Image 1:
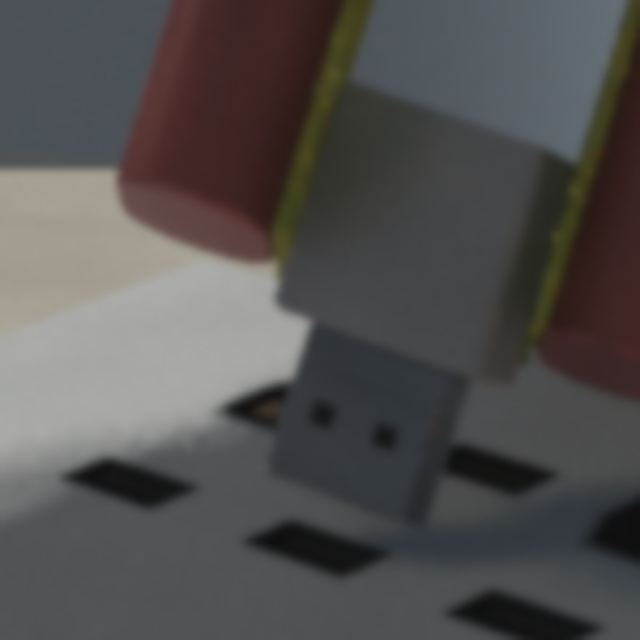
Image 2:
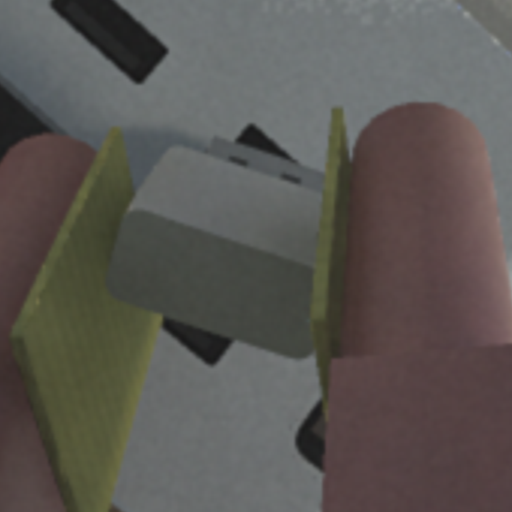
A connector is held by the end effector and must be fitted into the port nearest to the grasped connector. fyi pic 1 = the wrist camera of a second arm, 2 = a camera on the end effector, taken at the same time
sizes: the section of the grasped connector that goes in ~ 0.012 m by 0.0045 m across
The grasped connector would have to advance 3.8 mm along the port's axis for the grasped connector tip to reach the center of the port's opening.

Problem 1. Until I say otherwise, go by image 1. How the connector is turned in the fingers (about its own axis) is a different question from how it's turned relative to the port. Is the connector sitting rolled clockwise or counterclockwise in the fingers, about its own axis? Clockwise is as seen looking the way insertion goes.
clockwise

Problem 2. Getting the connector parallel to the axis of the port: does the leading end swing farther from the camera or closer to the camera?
farther

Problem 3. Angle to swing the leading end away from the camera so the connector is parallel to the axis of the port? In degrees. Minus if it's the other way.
18

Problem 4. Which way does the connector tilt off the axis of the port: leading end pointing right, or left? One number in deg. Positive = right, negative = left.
-29

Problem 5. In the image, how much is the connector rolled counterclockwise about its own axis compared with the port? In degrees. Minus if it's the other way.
23
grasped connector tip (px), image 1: (344, 500)
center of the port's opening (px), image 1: (316, 548)
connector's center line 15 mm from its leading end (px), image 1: (403, 311)
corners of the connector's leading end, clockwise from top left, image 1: (261, 472), (288, 478), (426, 528), (402, 523)
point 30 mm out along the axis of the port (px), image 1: (230, 167)
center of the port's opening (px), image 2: (281, 179)
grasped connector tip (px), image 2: (264, 174)
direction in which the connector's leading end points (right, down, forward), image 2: [-0.01, -0.22, 0.98]
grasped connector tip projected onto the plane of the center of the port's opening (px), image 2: (254, 178)
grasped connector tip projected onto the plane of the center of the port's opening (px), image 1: (354, 545)
